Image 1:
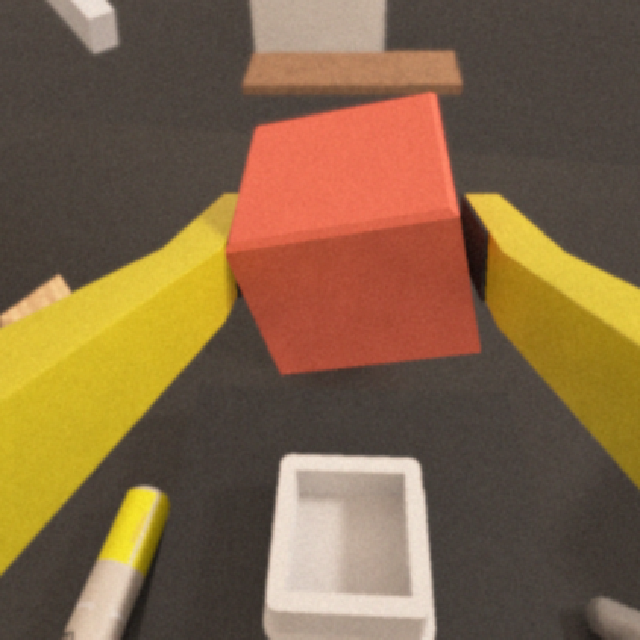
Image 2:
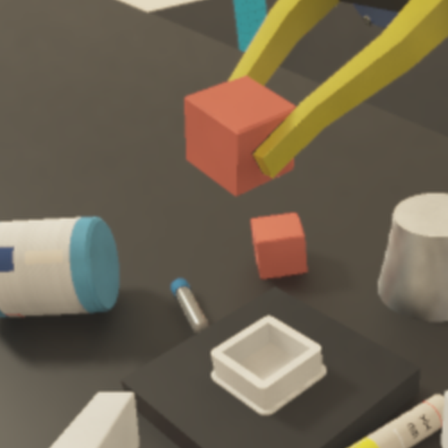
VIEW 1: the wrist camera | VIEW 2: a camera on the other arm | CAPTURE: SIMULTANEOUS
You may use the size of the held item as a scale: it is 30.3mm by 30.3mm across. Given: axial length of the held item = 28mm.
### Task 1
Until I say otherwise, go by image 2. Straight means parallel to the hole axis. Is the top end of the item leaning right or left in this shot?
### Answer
Right.
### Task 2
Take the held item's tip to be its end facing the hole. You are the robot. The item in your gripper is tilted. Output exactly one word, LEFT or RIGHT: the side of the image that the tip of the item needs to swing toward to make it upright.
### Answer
RIGHT
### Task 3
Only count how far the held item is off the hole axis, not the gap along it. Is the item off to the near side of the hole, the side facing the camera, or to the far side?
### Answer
far
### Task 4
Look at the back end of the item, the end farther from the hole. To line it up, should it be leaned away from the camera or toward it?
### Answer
Away
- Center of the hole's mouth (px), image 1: (349, 527)
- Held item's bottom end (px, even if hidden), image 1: (376, 292)
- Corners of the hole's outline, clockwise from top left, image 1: (295, 469), (405, 473), (412, 597), (284, 591)
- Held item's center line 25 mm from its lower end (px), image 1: (343, 177)
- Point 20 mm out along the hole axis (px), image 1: (348, 489)
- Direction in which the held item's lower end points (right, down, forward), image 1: [0.25, 0.78, 0.58]
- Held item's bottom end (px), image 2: (240, 166)
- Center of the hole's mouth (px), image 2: (265, 350)
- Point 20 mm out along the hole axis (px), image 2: (261, 317)
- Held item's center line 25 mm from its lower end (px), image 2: (241, 109)
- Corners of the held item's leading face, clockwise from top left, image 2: (190, 161), (243, 139), (289, 171), (236, 196)
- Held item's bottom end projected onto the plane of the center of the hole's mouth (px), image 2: (263, 342)
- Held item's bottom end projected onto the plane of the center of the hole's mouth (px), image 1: (370, 542)
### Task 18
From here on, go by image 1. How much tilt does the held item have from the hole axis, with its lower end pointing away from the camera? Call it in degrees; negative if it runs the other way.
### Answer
+1
